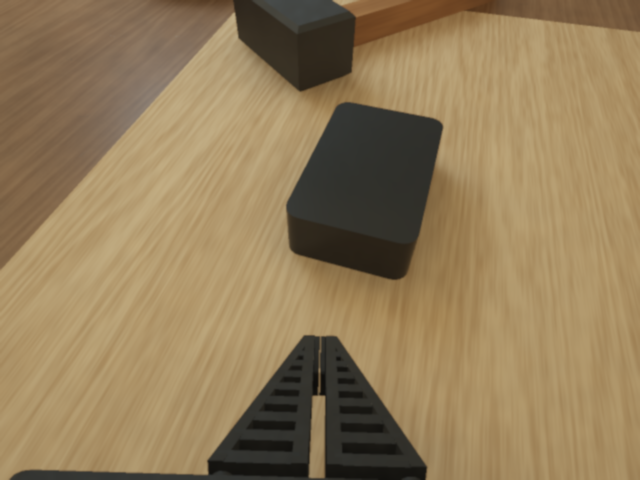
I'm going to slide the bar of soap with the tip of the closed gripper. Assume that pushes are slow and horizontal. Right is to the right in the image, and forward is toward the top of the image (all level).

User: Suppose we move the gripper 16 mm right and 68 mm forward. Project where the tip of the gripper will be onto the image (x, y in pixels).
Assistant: [355, 206]

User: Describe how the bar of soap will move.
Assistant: It slides along with almost no turn.
